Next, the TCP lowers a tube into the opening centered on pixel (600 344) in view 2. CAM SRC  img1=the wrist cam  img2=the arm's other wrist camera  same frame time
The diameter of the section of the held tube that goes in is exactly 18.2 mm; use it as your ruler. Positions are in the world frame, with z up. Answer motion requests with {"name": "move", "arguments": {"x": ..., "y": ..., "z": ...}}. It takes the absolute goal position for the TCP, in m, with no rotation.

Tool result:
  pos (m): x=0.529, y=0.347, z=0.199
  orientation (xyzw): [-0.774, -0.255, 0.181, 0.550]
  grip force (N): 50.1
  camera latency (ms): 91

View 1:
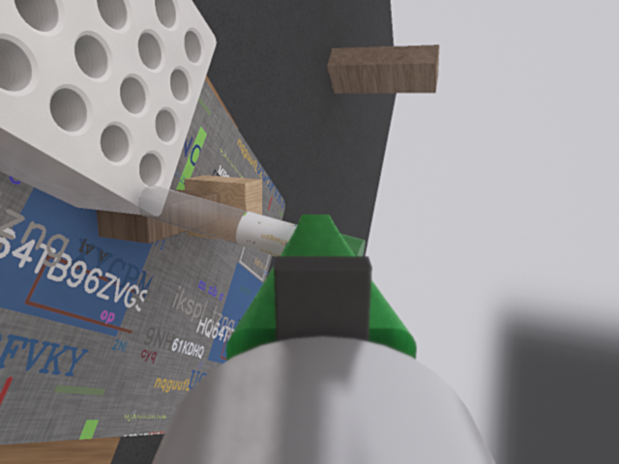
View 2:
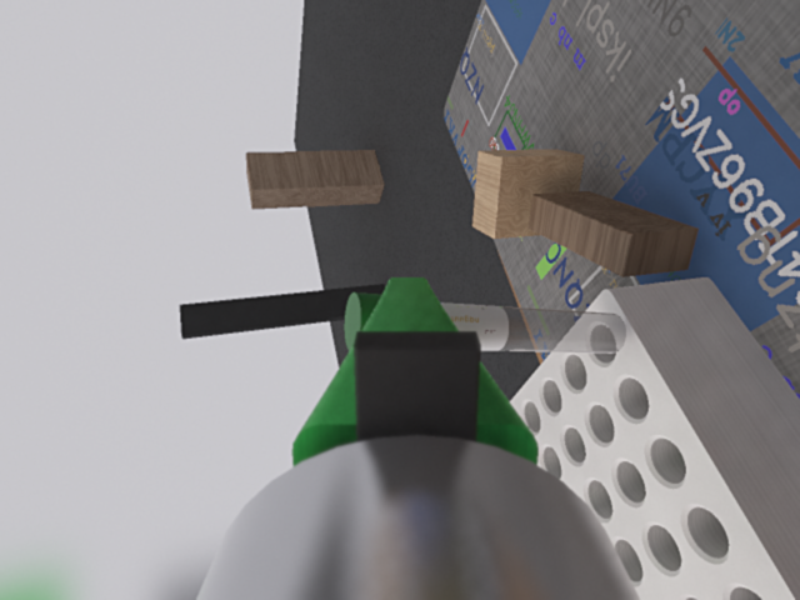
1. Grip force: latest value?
50.1 N

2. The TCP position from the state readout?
x=0.529, y=0.347, z=0.199
